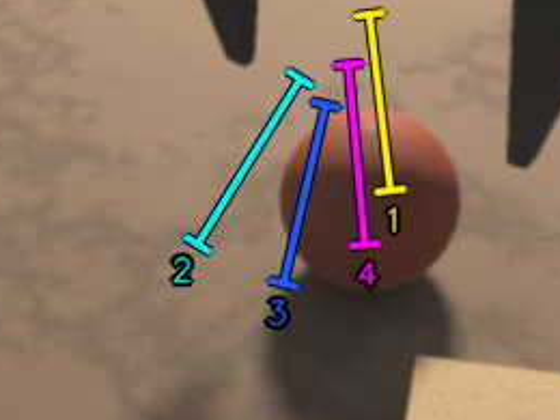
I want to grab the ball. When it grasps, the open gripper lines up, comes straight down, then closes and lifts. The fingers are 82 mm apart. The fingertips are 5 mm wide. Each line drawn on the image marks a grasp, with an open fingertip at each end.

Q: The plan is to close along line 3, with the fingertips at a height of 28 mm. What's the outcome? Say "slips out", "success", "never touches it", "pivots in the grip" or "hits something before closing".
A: slips out
